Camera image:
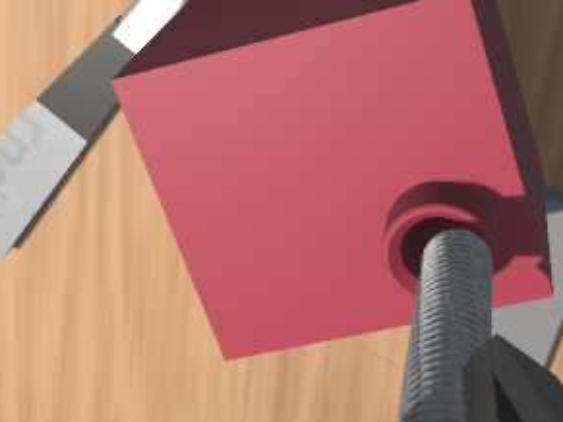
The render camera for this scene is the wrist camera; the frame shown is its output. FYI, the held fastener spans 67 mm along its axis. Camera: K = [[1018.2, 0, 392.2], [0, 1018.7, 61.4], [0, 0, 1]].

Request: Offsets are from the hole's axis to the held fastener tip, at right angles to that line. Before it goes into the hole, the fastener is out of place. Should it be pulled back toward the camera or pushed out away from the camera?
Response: Pushed out

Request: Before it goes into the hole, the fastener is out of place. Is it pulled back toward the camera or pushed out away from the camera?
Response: Pulled back

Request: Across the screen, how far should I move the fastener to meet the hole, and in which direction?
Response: 3.1 mm to the left

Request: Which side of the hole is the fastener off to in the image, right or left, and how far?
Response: Right, 3.1 mm

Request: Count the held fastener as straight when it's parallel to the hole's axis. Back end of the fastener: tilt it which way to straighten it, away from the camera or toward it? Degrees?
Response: Away from the camera, 3°

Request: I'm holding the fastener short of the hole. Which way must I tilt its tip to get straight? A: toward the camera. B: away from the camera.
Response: A
